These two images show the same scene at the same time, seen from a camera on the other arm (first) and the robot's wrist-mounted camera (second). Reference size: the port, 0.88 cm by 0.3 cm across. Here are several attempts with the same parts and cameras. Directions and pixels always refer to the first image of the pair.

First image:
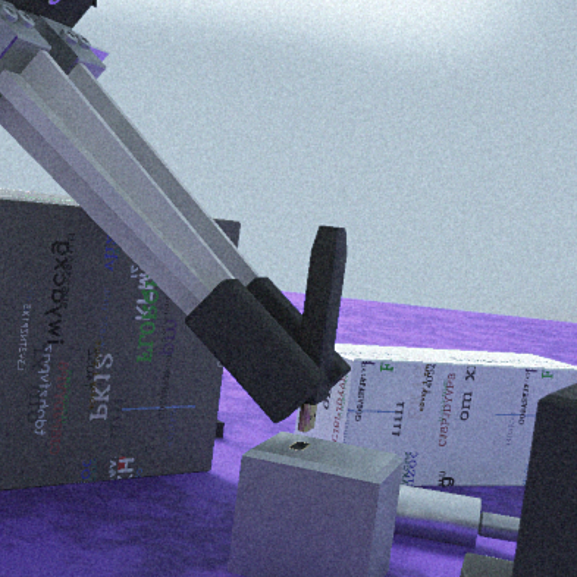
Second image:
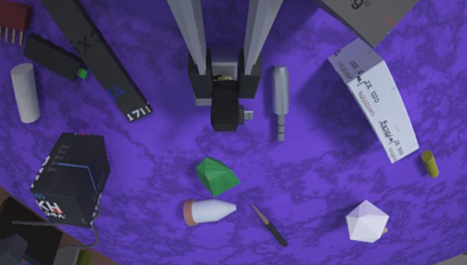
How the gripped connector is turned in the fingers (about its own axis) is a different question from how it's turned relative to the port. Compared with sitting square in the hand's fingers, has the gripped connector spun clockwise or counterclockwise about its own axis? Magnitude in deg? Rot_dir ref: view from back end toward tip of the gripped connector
0 deg

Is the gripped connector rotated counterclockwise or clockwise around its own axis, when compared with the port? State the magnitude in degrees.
0 deg

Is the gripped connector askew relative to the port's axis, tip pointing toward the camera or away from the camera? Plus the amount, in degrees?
Toward, 1 deg
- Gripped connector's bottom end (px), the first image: (305, 429)
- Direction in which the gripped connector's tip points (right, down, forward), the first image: [-0.12, 0.99, 0.09]

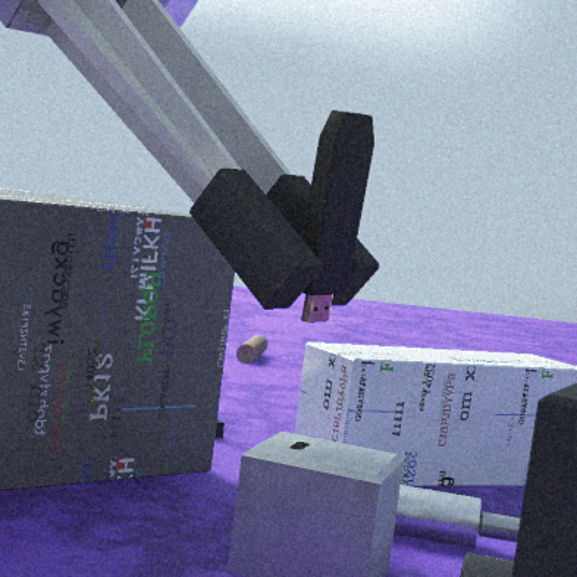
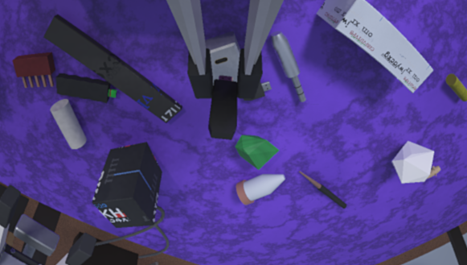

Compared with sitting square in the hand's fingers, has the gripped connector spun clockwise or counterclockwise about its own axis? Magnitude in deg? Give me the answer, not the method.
Clockwise, 7 deg

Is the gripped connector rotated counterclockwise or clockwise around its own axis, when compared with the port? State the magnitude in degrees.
Clockwise, 27 deg

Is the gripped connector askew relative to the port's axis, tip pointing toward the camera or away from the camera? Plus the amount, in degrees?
Away, 6 deg
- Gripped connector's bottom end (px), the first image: (314, 321)
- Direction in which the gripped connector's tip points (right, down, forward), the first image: [-0.15, 0.97, 0.21]
